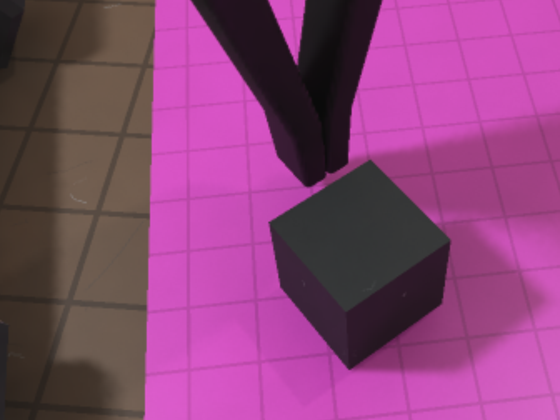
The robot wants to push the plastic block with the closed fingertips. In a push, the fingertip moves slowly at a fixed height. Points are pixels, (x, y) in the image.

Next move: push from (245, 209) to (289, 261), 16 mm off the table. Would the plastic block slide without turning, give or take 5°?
No
